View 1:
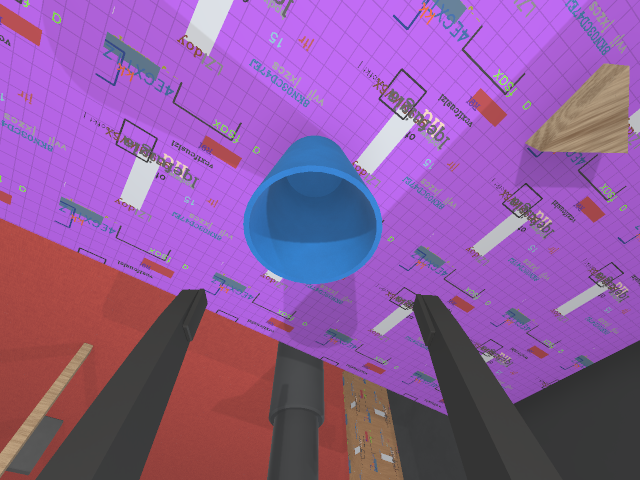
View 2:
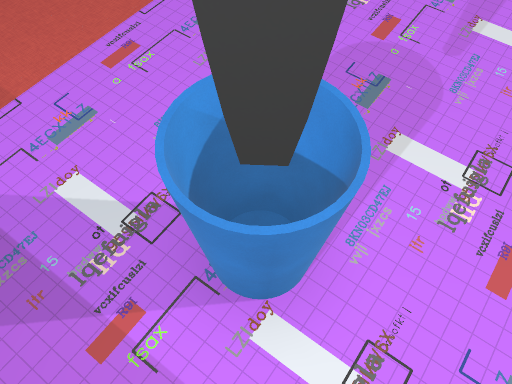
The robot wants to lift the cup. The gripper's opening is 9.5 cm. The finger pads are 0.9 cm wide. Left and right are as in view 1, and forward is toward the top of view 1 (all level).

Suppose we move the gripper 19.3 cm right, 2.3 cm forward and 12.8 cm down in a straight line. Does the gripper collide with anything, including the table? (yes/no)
yes
